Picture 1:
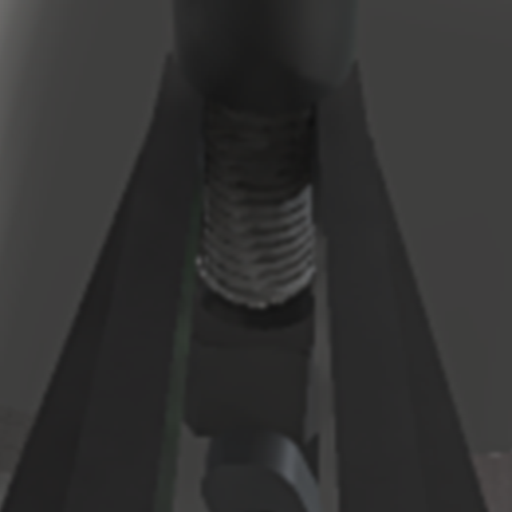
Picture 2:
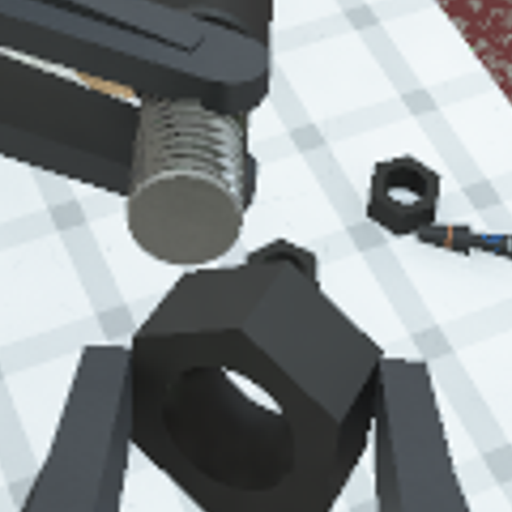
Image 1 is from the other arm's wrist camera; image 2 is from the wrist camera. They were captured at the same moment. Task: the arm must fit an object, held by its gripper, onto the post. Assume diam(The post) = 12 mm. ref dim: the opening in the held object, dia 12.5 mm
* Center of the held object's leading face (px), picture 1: (257, 297)
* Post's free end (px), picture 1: (256, 256)
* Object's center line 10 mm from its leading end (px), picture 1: (251, 384)
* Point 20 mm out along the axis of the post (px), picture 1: (251, 386)
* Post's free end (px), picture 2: (184, 221)
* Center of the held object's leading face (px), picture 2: (276, 356)
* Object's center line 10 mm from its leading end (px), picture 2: (228, 427)
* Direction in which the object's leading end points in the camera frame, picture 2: [0.44, -0.36, 0.82]
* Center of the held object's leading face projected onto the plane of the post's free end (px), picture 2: (279, 229)
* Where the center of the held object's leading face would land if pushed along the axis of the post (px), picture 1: (261, 179)
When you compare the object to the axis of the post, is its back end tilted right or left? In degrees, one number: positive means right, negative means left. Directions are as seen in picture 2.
-23.4
